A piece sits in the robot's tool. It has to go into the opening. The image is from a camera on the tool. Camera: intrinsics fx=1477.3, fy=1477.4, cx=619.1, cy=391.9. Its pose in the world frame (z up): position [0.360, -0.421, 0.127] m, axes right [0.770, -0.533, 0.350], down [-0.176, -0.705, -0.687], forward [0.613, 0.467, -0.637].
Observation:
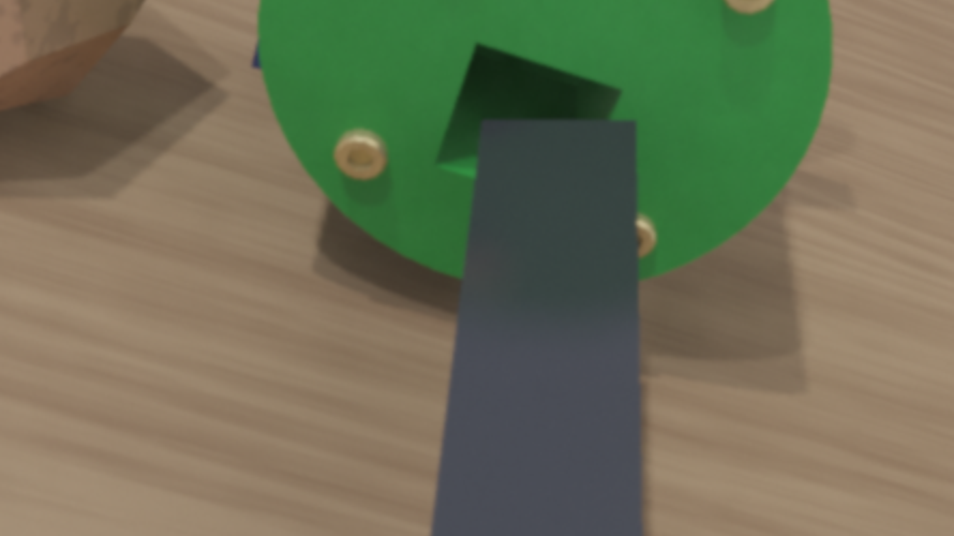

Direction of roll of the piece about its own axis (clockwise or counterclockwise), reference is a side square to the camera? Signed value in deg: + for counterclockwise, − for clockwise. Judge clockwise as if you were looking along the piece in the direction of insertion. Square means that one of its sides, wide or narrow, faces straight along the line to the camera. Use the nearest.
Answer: 3.9

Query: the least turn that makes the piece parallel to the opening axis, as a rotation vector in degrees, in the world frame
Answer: [0, 0, 0]

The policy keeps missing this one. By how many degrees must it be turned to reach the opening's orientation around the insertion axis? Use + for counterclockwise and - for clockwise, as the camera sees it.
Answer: -20.5°

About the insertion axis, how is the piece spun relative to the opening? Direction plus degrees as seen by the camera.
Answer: CCW 20.5°

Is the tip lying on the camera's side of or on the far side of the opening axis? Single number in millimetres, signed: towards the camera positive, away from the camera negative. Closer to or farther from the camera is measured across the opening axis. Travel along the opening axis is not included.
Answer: -3.3

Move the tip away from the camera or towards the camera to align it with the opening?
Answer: Towards

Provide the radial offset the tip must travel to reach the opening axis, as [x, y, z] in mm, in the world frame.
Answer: [-4.3, 3.0, 2.0]

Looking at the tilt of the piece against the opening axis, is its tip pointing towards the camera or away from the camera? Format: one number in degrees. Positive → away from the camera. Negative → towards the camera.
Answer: 0.0

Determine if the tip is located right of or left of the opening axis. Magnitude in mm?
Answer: Right, 4.5 mm

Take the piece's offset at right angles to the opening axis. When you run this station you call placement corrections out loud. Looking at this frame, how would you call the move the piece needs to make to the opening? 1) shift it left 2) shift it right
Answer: 1

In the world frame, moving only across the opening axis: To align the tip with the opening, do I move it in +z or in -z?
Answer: +z

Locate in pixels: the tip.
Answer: (561, 184)

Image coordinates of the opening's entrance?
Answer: (526, 128)

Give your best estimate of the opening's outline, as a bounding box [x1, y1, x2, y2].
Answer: [433, 41, 623, 207]

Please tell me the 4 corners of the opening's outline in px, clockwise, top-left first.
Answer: (476, 41), (623, 89), (572, 207), (433, 165)

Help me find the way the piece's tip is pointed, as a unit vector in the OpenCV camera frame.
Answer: [0.00, -0.68, 0.73]

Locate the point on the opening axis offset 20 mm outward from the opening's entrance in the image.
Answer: (518, 229)

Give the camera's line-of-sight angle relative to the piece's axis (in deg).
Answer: 34.9°

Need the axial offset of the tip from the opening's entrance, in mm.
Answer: 6.2 mm

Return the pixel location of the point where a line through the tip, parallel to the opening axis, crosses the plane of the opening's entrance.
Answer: (562, 154)
